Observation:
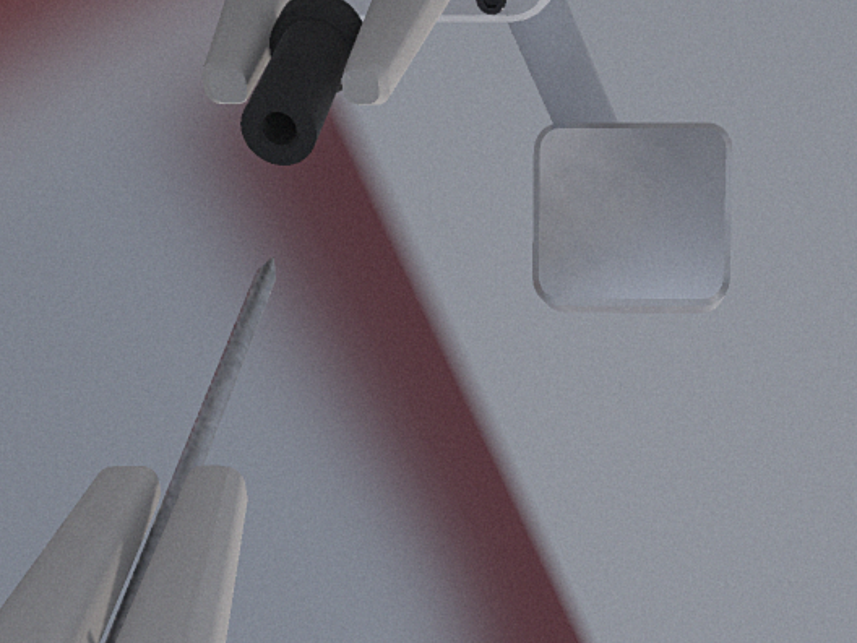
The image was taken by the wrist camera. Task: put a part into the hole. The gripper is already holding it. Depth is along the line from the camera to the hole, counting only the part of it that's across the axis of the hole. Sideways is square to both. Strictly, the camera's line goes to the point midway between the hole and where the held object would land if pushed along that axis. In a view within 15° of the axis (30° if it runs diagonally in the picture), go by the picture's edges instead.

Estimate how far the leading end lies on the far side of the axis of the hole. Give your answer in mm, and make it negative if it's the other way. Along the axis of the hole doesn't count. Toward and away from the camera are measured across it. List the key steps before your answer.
Leading end at (272, 258), hole at (278, 130)
Gap along the axis ≈ 10.4 mm
Pushed straight in, it lands at (290, 215)
Its miss has a component of 72.1 px to the far side
Scale that way ≈ 7.56 px/mm
Offset = 72.1 / 7.56 = 9.5 mm
Answer: 9.5
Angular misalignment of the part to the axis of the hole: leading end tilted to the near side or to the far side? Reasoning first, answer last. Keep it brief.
If it were straight, the part would be seen about 32° from end-on
It's seen about 37° from end-on
Its tail end leans 37 - 32 = 5° to the far side, so its leading end points to the near side
Answer: near side
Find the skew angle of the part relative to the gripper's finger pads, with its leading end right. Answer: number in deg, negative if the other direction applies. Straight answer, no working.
4
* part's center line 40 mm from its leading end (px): (177, 497)
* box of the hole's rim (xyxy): [261, 113, 296, 146]
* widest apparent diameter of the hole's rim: 37 px
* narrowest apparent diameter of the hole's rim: 31 px
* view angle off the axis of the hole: 28°
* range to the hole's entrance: 17.6 cm
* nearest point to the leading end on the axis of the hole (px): (259, 170)
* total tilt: 5°
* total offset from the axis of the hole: 10.8 mm
